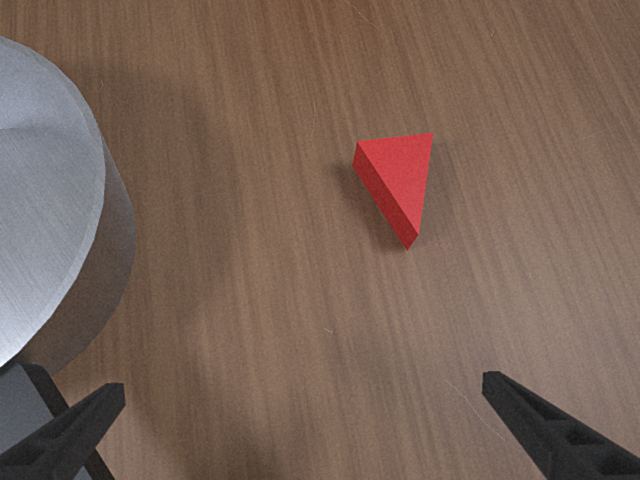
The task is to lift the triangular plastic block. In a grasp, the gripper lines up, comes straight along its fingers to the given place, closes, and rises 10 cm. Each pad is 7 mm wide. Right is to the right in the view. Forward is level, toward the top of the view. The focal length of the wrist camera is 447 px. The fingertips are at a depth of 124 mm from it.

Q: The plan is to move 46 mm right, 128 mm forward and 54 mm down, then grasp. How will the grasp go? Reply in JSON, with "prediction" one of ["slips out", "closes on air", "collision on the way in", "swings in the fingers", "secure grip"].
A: {"prediction": "closes on air"}

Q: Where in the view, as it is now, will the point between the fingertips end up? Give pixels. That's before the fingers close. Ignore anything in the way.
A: (401, 115)

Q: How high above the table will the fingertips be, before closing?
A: 26 mm

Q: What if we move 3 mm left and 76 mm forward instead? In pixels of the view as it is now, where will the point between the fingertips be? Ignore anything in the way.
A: (300, 149)

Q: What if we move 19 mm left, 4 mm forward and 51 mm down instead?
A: (257, 378)

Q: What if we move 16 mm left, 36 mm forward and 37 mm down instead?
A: (265, 291)

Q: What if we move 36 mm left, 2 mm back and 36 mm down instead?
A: (204, 396)

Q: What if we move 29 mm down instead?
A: (306, 389)
